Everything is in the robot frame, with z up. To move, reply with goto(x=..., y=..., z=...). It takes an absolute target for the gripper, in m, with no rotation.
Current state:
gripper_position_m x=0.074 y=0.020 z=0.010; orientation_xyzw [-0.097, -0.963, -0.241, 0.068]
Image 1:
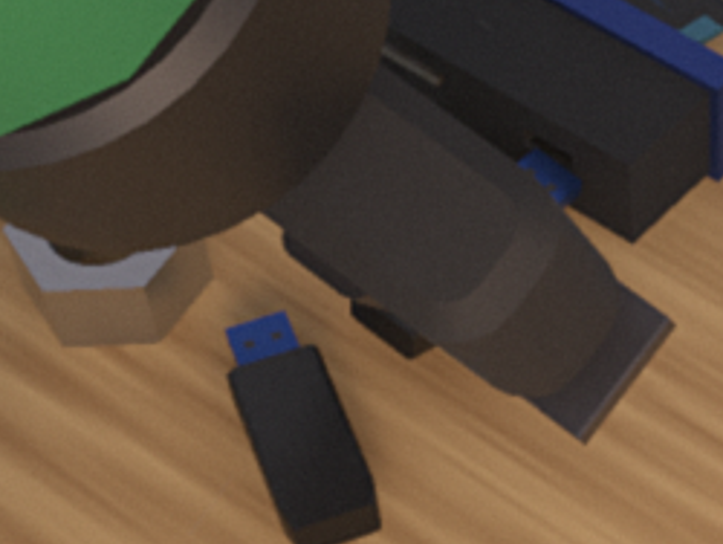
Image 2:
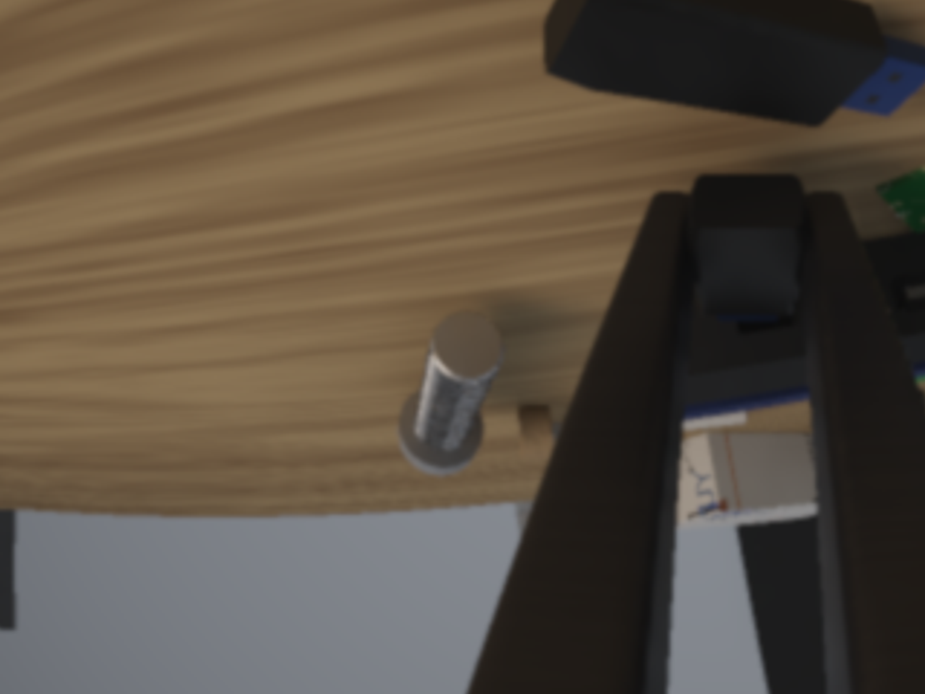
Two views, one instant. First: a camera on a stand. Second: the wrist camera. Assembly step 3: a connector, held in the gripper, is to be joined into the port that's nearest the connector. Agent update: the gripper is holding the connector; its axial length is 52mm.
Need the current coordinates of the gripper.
x=0.074 y=0.020 z=0.010
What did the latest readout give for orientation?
[-0.097, -0.963, -0.241, 0.068]
